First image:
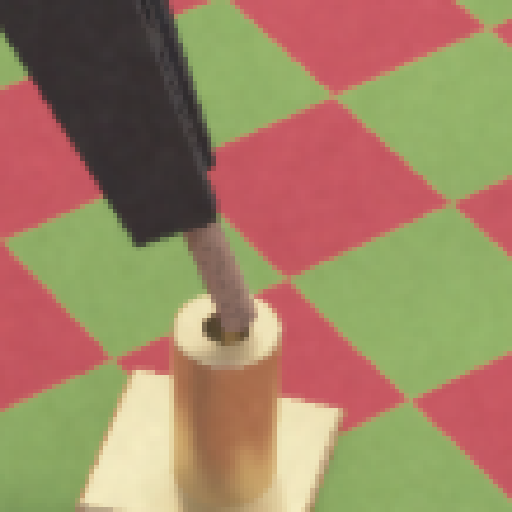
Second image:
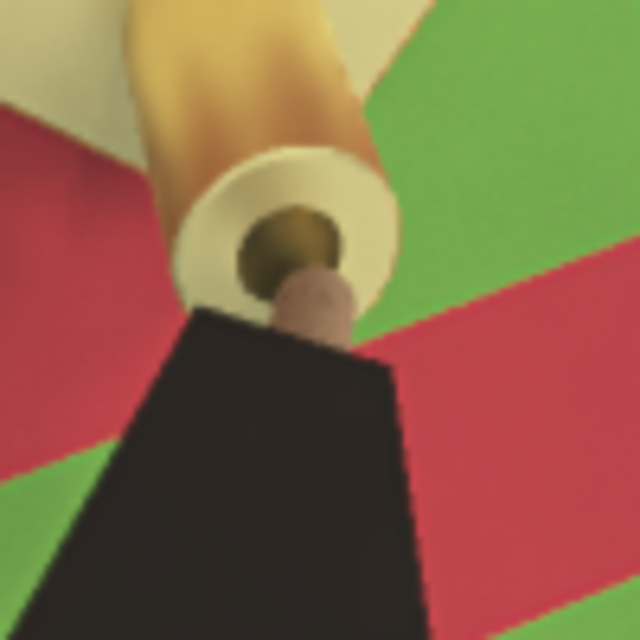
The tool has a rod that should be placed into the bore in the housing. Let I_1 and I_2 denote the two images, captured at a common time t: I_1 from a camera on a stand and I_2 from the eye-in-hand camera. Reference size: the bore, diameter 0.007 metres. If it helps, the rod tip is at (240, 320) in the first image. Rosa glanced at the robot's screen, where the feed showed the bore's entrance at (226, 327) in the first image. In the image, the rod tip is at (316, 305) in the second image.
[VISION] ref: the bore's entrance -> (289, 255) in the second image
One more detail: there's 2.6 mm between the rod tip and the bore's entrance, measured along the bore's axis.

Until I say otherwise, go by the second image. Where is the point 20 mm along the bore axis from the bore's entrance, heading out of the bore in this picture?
(353, 469)
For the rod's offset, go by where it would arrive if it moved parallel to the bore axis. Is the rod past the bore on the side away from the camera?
Yes
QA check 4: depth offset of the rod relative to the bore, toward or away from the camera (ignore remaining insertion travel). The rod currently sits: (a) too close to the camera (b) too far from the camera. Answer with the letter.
b
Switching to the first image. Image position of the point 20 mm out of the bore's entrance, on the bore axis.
(228, 215)
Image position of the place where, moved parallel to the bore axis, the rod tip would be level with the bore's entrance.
(240, 334)
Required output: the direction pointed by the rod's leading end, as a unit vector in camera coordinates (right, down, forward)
[0.34, 0.69, 0.64]
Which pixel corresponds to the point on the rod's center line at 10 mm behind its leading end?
(216, 264)
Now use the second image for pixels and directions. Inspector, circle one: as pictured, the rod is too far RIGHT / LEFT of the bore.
Right
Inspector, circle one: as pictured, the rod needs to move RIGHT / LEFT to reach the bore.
Left
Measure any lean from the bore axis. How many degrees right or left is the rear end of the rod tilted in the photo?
13.0° left.
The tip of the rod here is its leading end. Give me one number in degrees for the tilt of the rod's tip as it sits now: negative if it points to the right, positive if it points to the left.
-13.0°
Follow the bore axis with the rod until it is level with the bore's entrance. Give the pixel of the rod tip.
(308, 279)
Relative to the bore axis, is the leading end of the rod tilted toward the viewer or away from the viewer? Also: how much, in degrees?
Unclear from this view: somewhere between 9.0 degrees away and 36.0 degrees away. I'd look again from closer, or from another side.
